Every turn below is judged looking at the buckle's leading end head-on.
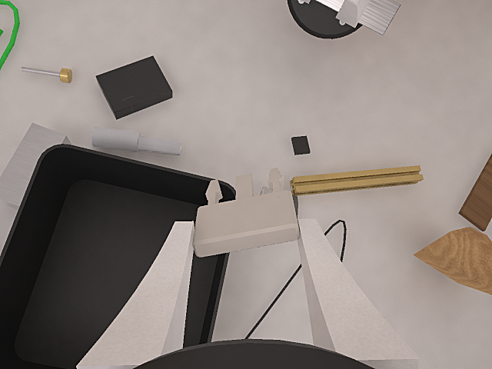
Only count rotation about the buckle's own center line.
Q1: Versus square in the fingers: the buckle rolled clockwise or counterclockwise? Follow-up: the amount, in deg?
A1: 11° clockwise
